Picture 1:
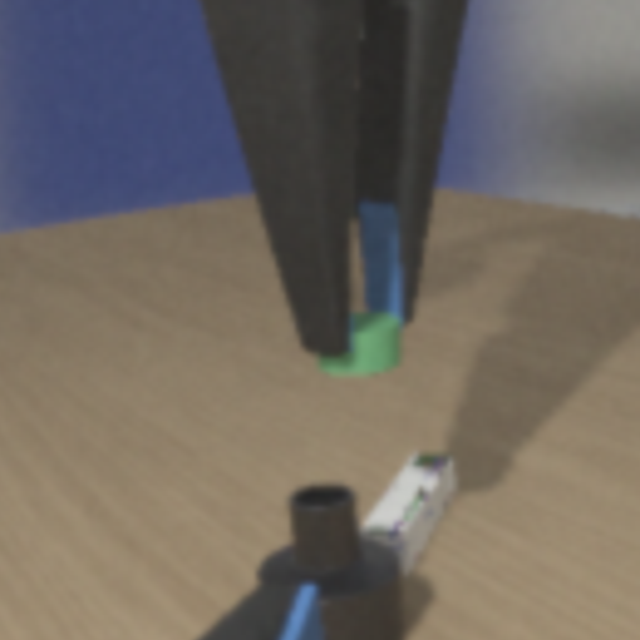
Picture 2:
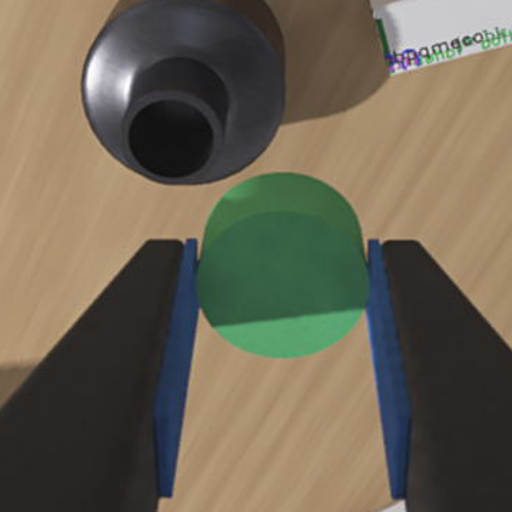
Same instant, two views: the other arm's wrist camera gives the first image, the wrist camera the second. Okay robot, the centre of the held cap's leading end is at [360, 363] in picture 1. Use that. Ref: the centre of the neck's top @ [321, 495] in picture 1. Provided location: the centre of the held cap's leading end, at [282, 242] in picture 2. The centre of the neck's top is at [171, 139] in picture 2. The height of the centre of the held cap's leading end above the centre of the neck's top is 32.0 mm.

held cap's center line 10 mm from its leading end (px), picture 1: [357, 328]
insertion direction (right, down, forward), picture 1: [0.01, 0.95, 0.32]
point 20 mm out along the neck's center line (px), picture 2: [156, 191]
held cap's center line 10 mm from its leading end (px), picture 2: [282, 280]
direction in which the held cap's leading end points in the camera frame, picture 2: [0.00, -0.38, 0.93]
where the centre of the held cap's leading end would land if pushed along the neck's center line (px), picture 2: [282, 150]
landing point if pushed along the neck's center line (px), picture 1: [367, 471]
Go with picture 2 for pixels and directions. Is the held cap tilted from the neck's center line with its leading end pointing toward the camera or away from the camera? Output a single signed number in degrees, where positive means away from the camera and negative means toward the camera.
0
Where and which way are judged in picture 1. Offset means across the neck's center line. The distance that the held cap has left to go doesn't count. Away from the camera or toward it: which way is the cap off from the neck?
away
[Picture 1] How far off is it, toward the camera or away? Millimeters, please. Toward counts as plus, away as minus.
-15.2 mm
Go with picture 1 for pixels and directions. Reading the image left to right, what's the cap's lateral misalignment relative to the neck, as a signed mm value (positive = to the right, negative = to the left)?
+13.5 mm
